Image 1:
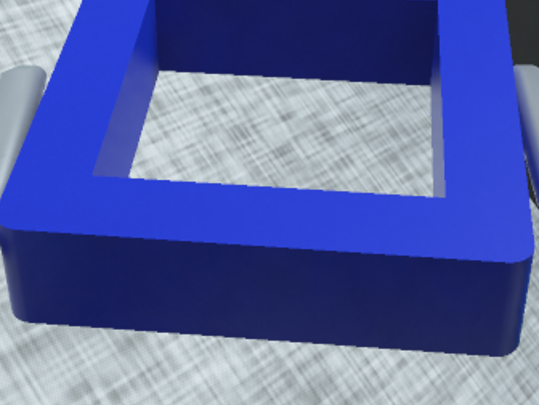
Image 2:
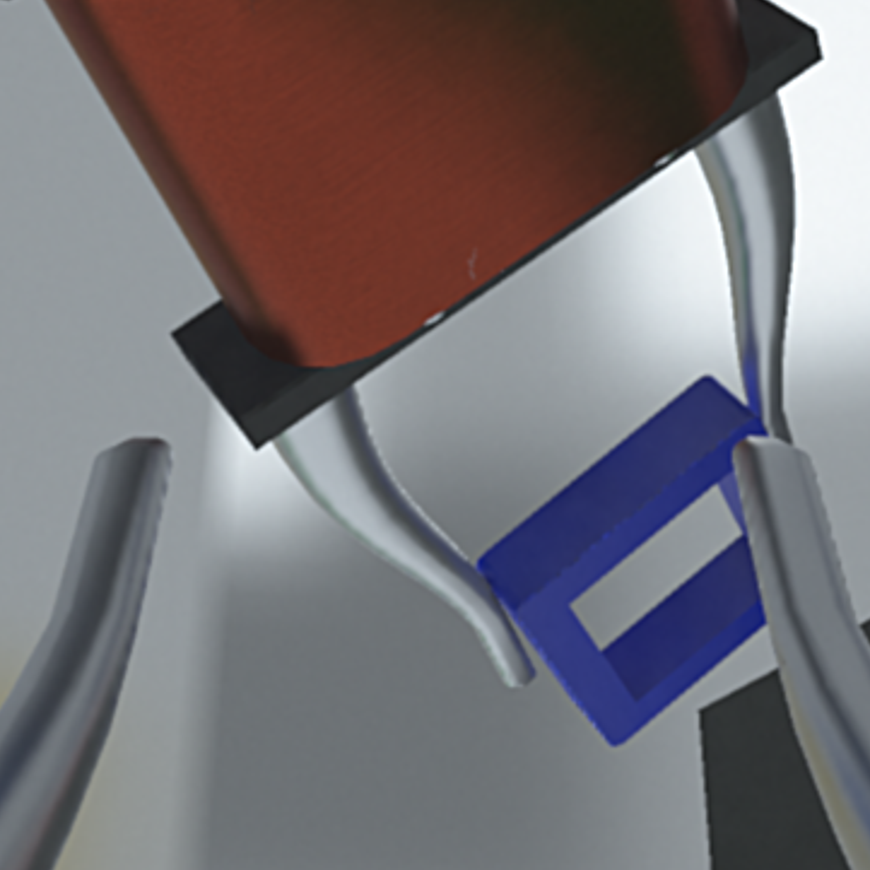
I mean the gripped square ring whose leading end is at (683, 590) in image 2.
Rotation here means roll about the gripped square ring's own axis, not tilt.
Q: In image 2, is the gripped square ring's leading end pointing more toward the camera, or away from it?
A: Toward

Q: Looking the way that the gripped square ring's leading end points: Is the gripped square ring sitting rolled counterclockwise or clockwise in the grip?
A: Clockwise

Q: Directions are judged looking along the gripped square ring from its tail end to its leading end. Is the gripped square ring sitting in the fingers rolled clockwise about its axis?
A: Yes

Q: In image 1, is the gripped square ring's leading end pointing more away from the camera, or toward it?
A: Away
